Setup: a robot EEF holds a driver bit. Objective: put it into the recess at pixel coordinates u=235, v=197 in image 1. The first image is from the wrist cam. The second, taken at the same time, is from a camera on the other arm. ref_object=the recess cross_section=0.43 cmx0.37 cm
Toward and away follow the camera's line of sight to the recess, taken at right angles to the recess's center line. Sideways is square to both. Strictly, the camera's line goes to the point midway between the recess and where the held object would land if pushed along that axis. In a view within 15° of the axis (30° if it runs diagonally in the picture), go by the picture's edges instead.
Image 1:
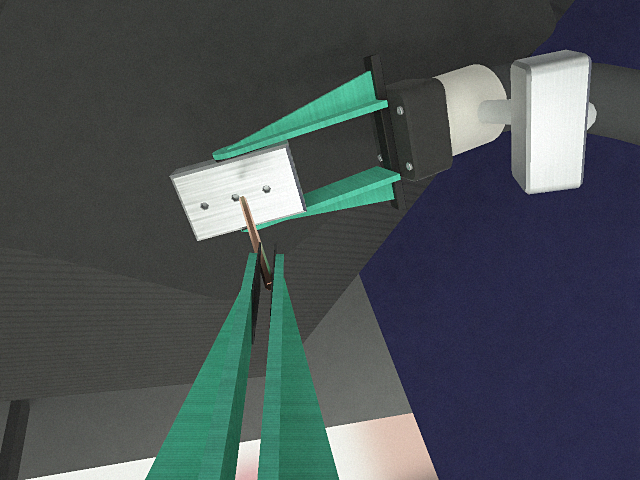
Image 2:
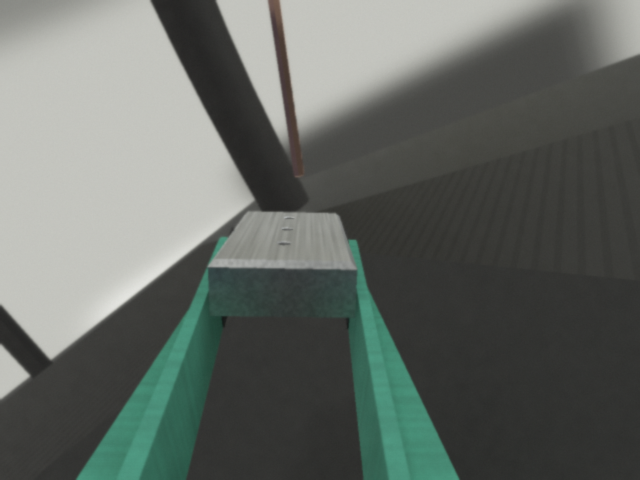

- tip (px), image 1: (242, 198)
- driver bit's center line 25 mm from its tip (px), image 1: (249, 221)
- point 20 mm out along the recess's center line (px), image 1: (231, 210)
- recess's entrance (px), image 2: (287, 228)
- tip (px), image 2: (299, 175)
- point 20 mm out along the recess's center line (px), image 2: (287, 171)
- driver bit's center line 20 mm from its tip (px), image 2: (290, 111)
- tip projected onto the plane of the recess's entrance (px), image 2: (298, 234)
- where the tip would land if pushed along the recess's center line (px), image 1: (245, 187)
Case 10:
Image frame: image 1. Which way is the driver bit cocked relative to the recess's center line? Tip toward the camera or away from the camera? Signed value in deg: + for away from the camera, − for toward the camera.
-1
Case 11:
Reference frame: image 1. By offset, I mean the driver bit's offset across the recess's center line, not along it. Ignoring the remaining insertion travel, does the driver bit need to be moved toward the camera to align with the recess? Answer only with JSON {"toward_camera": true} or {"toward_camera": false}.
{"toward_camera": false}
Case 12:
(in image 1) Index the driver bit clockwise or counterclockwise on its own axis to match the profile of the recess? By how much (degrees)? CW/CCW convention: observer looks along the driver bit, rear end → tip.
Hard to tell from this view: probably between 23° clockwise and 11° counterclockwise. A closer look or another angle would help.
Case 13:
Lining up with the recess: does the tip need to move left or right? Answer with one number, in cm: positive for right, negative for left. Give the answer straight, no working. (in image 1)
-0.36
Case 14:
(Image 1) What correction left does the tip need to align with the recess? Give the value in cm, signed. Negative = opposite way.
0.36
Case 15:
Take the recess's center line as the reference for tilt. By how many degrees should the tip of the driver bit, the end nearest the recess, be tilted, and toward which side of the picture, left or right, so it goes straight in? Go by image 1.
13° to the right
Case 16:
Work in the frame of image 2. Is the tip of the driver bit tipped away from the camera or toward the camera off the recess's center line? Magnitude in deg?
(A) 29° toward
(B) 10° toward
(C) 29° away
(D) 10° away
D
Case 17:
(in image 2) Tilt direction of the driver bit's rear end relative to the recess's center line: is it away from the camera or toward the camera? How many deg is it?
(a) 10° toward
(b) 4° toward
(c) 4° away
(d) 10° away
a
